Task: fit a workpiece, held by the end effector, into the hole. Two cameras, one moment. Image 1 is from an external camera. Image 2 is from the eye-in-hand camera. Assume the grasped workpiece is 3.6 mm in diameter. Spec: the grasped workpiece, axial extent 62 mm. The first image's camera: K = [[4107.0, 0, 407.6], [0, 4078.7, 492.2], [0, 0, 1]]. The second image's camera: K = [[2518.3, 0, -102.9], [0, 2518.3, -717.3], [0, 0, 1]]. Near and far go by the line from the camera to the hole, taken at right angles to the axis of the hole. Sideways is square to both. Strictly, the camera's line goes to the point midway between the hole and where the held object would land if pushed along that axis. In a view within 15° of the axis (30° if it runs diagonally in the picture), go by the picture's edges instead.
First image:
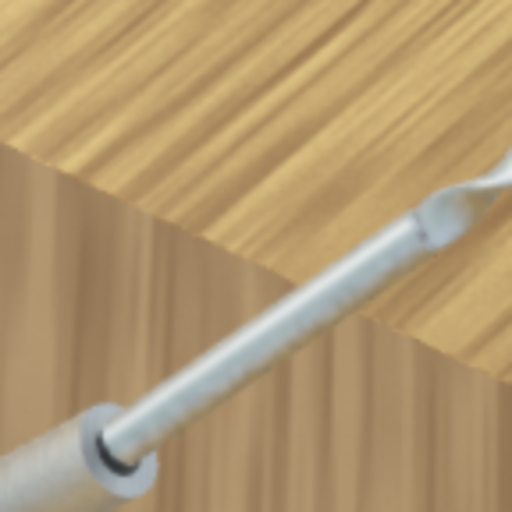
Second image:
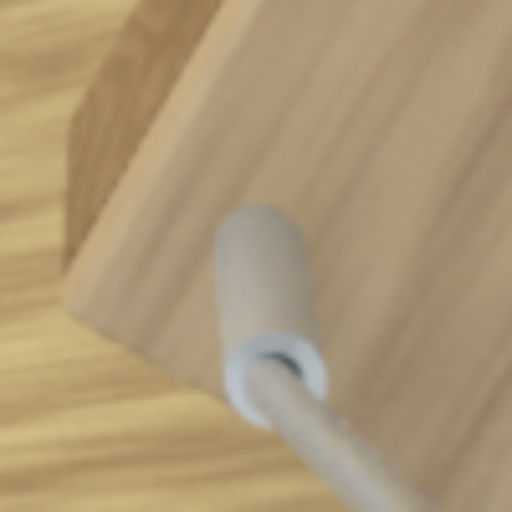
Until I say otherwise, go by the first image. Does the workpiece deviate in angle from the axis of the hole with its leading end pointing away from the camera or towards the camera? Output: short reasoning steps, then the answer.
Leading end at [115, 446]
30 mm back along its center line: [454, 209]
If it were straight, that would be at [414, 284]
The difference has a component of 91.8 px away from the camera
At about 9.67 px/mm, that's 91.8 / 9.67 = 9.5 mm
Its tail end leans asin(9.5 / 30) = 18° that way, so its leading end points towards the camera
Final answer: towards

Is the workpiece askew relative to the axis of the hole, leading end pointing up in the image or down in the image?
down

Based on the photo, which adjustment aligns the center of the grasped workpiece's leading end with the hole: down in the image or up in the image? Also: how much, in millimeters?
down, 0.3 mm

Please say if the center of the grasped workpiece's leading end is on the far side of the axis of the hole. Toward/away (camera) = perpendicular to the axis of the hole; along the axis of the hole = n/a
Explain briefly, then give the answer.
The first image: leading end at [115, 446], hole at [118, 450]
The second image: leading end at [264, 382], hole at [275, 380]
Let g be the gap along the axis, d the offset away from the first image's camera, and s the offset downward in the first image
s ≈ -0.3 mm
In the first image it looks 0.0 mm out along the axis: 0.72 g + 0.69 d = 0.0
In the second image it looks -0.7 mm across the axis (right is positive): 0.99 d + 0.11 s = -0.7
Solving: g = 0.6 mm, d = -0.7 mm
Final answer: no
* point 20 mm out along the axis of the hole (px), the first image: [312, 345]
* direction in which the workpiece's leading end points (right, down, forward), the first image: [-0.77, 0.52, 0.38]
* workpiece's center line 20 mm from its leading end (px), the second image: [378, 494]
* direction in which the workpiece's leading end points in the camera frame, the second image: [-0.20, 0.09, 0.98]
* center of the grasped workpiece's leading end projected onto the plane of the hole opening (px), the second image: [264, 377]
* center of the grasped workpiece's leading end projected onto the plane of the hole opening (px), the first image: [110, 449]

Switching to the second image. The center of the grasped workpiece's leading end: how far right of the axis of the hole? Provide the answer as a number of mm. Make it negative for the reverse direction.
-0.7

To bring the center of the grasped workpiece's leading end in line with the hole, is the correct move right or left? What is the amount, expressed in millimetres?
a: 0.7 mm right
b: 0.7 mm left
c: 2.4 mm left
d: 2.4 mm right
a
